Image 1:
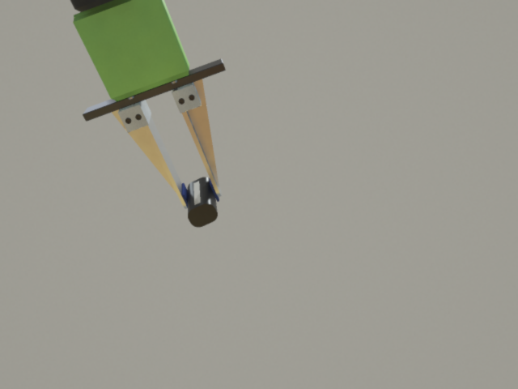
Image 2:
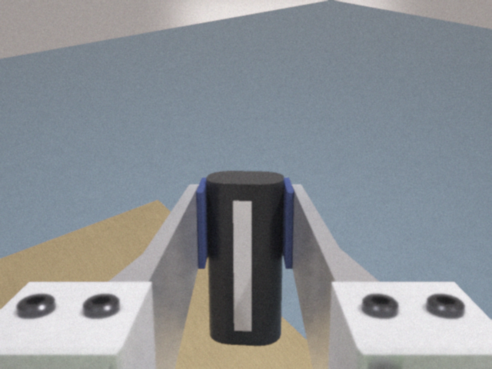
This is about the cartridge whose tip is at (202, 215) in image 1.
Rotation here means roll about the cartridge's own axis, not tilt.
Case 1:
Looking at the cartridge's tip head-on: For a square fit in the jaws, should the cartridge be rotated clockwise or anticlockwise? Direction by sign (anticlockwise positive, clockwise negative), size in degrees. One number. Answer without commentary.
-5
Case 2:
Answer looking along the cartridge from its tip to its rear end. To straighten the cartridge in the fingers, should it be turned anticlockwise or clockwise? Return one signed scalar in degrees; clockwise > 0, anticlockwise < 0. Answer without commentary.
5
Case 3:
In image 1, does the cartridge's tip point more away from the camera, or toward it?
toward
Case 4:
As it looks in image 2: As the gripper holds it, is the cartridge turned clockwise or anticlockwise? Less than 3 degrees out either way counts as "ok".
clockwise
